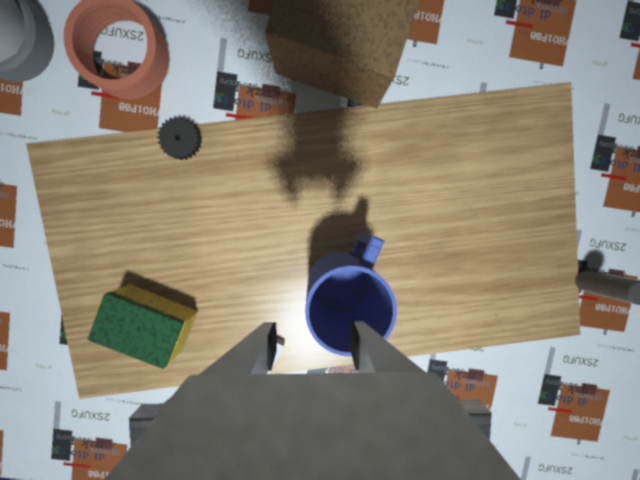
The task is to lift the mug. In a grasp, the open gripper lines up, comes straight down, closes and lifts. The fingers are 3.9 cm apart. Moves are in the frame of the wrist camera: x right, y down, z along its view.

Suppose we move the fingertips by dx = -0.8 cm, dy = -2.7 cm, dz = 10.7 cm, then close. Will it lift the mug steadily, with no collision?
No

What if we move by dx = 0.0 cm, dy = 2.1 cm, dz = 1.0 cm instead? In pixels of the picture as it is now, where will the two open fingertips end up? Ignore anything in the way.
(279, 366) and (348, 366)

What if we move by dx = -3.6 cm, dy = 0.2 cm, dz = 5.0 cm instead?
(240, 313) and (293, 313)
